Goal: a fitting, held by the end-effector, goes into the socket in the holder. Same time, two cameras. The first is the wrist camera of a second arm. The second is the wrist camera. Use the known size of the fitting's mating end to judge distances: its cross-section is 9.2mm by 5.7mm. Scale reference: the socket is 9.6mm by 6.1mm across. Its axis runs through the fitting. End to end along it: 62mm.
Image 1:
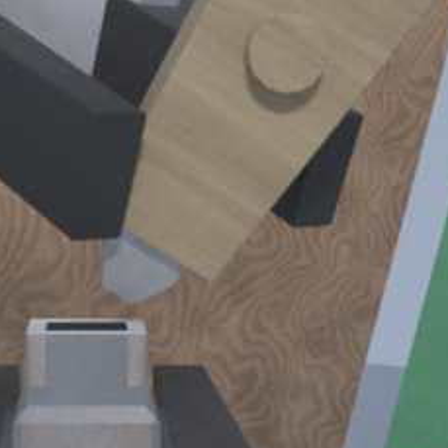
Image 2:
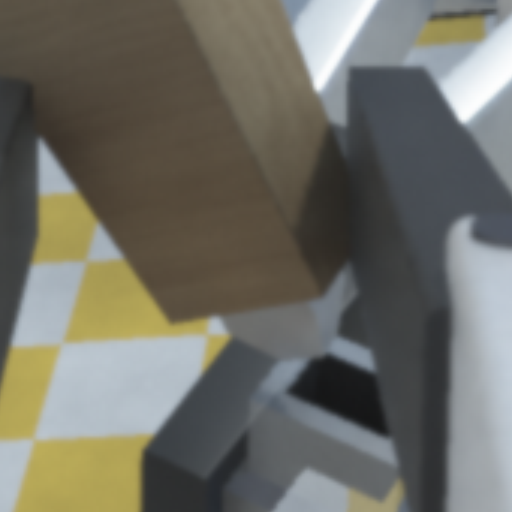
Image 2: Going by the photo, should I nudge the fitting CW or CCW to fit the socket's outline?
Nudge it 5° CW.
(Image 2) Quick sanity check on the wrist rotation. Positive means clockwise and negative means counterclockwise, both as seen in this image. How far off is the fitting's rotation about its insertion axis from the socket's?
-5°
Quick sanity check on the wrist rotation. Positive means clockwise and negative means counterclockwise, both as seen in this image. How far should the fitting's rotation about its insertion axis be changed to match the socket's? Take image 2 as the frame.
5°
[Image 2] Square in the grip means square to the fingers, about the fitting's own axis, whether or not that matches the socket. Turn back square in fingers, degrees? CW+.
-31°
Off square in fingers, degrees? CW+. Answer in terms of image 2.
+31°
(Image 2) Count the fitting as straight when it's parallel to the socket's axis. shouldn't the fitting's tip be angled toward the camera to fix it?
no
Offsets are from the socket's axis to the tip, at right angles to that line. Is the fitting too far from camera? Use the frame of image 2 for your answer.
Yes
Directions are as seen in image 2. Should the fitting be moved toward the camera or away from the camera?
toward the camera
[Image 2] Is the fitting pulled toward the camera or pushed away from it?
pushed
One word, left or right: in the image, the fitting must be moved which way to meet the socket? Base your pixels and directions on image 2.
right
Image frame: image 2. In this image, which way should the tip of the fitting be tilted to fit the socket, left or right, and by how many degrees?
Left, 29 degrees
